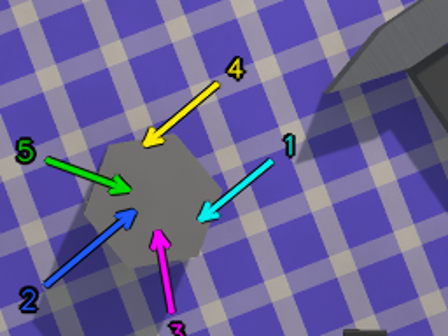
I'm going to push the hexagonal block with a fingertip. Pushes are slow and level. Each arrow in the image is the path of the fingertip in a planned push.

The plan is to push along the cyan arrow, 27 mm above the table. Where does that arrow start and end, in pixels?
From (270, 162) to (201, 218)

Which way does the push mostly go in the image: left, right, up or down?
left

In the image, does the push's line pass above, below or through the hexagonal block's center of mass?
Below it

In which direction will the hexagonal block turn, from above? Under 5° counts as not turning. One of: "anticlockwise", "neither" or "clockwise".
clockwise
